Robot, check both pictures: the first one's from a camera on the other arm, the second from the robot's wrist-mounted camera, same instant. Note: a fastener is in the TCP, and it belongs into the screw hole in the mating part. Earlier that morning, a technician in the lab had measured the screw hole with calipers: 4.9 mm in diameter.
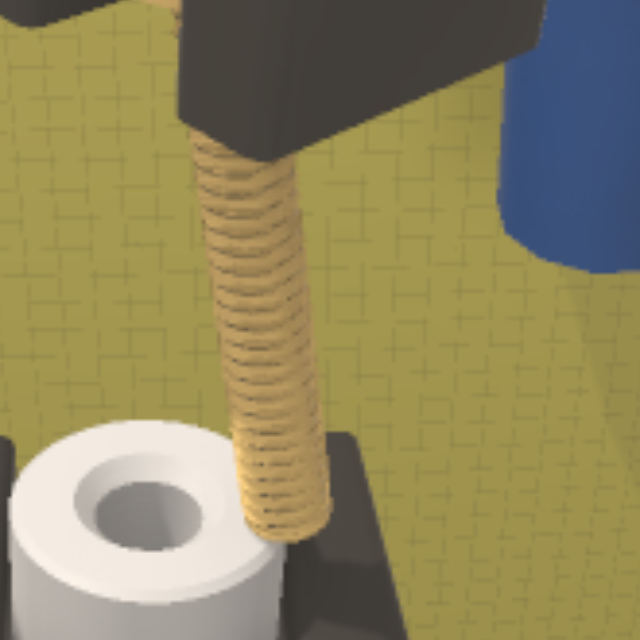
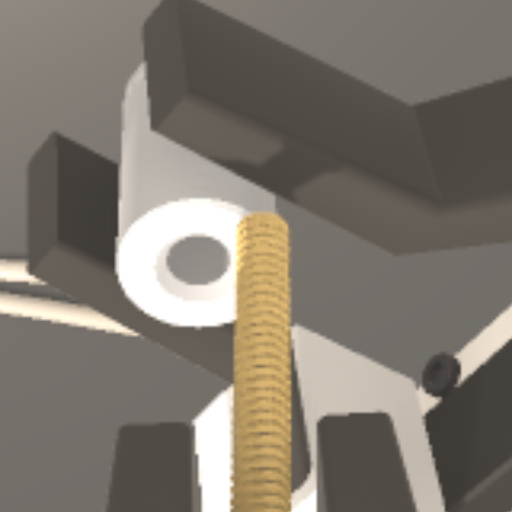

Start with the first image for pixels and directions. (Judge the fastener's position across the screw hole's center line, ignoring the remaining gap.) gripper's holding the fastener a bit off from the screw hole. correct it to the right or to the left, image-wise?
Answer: to the left
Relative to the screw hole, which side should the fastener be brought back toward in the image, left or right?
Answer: Left
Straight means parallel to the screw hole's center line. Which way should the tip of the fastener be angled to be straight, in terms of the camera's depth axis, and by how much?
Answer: Toward the camera, 4°
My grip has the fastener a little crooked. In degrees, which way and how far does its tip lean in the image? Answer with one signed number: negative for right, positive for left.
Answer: -9°
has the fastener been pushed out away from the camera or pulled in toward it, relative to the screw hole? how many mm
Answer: pulled in toward the camera, 0.8 mm
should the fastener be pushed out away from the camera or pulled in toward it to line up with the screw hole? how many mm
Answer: pushed out away from the camera, 0.8 mm
